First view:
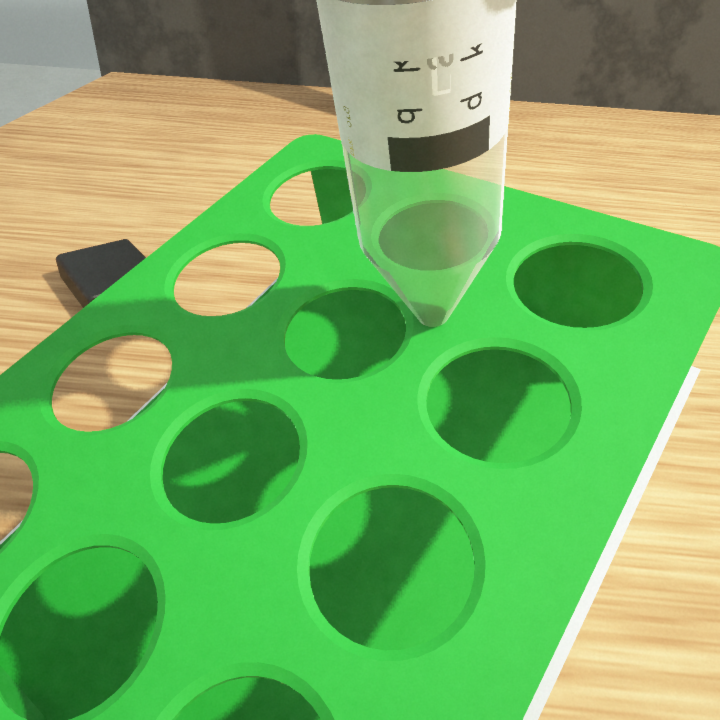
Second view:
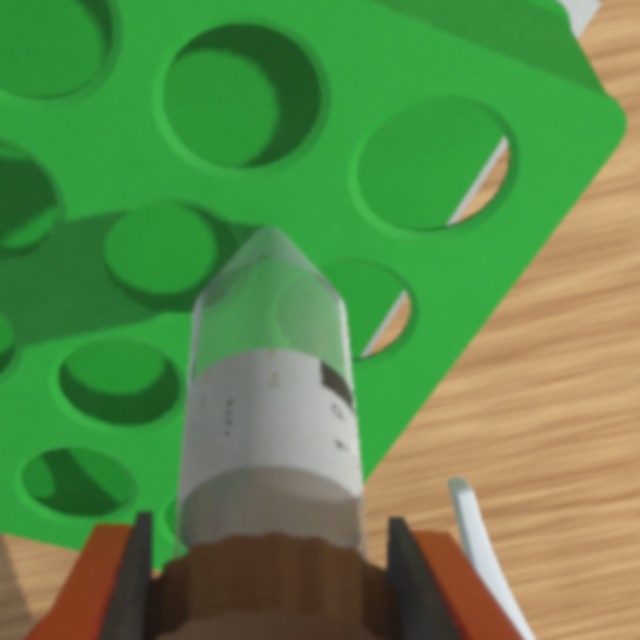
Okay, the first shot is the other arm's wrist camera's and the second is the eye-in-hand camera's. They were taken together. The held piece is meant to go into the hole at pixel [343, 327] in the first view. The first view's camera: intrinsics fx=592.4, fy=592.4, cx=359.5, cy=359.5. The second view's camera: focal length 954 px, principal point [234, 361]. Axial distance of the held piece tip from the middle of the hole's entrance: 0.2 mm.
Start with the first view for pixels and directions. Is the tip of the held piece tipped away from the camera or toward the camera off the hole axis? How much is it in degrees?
0 deg

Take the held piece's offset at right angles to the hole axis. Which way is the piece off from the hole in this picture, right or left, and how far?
Right, 19.6 mm

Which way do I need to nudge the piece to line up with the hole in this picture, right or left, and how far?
Left, 19.6 mm
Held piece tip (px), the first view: [433, 315]
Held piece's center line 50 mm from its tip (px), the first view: [420, 90]
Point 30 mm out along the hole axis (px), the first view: [319, 215]
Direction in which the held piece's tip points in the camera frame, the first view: [0.13, 0.62, 0.77]
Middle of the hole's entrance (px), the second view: [172, 263]
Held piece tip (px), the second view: [268, 240]
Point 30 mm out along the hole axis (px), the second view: [160, 369]
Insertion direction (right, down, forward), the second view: [0.02, -0.68, 0.73]
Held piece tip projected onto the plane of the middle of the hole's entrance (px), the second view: [268, 240]
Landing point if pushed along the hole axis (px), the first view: [433, 316]
